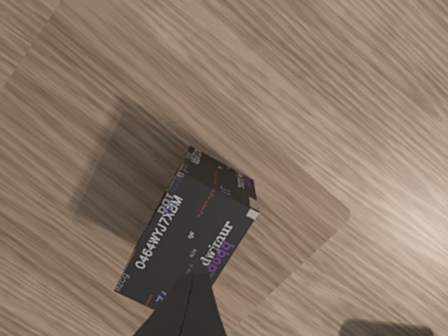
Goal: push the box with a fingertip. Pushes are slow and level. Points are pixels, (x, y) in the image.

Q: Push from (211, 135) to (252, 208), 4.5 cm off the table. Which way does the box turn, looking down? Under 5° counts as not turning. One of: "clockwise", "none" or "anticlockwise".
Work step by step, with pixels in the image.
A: In the image, it goes mostly down.
The center of mass is at (188, 231). Projected to the push's height, it's at (187, 236).
The push's line passes right of the center of mass.
Pushing down, right of the center of mass, turns it clockwise.
Answer: clockwise
